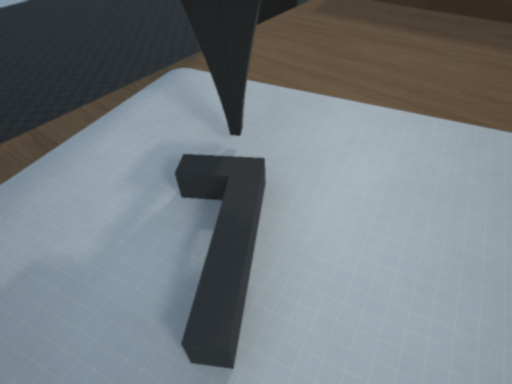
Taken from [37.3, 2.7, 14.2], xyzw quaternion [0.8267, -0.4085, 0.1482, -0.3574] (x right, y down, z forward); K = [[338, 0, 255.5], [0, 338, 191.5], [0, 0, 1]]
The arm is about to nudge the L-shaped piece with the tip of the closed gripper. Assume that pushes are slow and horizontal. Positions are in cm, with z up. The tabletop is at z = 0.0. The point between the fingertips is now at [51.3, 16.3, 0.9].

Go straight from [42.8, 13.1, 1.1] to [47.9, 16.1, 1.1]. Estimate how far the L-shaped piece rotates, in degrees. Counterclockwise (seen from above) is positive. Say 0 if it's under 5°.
-14
